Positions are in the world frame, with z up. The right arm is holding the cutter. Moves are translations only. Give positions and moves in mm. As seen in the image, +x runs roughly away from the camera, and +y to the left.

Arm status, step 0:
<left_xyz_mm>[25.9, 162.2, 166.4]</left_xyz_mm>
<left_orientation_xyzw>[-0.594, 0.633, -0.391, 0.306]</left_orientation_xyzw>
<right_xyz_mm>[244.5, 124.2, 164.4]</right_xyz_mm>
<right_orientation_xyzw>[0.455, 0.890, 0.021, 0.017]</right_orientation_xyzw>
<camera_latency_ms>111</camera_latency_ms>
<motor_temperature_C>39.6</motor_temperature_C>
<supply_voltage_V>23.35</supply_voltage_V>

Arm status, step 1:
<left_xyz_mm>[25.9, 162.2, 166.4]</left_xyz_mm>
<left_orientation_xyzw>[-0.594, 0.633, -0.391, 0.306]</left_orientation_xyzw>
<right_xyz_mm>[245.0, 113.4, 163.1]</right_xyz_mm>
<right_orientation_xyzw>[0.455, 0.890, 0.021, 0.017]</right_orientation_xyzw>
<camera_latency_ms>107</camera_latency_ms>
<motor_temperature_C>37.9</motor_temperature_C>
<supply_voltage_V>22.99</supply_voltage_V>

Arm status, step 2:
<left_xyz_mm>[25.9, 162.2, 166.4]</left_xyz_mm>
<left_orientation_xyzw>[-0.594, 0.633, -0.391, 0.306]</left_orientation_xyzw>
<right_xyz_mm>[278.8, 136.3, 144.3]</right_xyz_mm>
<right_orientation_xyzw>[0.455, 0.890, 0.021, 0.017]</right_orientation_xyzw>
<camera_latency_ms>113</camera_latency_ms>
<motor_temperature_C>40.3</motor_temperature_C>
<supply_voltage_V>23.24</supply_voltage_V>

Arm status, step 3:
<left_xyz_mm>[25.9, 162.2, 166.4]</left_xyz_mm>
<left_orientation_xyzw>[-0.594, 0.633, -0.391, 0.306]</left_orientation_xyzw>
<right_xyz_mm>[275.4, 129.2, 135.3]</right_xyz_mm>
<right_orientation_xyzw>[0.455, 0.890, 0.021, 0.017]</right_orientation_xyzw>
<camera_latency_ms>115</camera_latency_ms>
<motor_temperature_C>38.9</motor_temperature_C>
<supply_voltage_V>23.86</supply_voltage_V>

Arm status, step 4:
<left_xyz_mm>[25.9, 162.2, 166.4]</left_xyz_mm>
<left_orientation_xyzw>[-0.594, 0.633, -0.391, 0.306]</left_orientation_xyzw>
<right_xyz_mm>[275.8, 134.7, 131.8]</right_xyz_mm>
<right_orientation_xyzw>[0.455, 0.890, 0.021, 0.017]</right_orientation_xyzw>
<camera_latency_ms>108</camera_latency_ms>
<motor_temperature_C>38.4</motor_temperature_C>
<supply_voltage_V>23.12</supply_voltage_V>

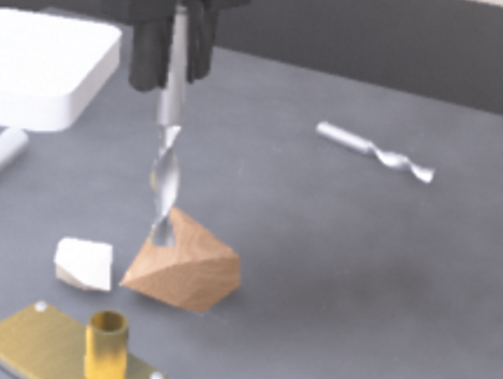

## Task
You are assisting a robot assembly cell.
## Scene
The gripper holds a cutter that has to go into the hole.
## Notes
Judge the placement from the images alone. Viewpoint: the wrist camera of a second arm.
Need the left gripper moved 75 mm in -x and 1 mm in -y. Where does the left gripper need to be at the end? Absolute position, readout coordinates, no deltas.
[-49.1, 161.2, 166.4]

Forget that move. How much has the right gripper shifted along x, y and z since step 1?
[30.8, 21.3, -31.3]

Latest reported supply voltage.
23.12 V
